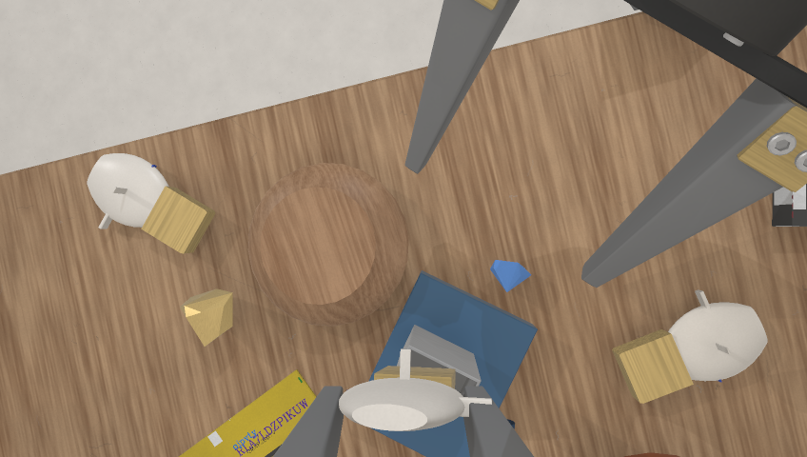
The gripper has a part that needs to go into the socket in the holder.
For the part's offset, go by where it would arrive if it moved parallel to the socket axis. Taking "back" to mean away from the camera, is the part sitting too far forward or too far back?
too far forward
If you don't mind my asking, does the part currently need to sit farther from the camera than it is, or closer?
farther
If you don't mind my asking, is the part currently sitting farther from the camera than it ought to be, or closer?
closer
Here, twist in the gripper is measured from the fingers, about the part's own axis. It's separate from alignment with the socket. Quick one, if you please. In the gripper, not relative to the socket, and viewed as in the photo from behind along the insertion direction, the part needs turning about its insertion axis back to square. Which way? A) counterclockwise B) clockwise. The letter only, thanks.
A
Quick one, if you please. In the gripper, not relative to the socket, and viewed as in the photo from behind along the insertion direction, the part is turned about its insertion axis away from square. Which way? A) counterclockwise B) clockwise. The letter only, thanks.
B
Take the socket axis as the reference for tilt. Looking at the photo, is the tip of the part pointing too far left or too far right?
It's pointing too far right.
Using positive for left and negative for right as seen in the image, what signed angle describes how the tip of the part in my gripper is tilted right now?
-5°
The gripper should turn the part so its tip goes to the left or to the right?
So the tip goes to the left.
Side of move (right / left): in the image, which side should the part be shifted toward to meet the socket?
Right
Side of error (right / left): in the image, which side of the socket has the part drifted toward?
Left
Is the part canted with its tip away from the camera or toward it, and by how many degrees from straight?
Tip away from the camera, 10°
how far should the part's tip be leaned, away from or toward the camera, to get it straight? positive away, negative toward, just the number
-10°
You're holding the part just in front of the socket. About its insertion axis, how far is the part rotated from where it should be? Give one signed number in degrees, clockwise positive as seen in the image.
-25°
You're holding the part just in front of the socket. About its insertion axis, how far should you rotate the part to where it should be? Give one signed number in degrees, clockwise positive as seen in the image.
+25°
